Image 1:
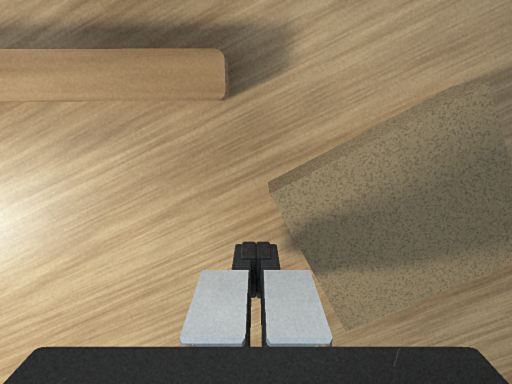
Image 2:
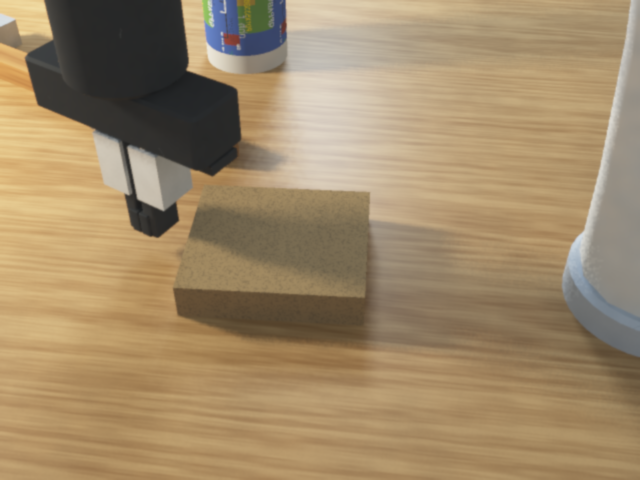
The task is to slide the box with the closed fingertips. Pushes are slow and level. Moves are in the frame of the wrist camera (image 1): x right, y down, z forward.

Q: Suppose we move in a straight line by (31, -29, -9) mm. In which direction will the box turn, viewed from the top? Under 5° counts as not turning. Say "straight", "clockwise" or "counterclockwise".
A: clockwise
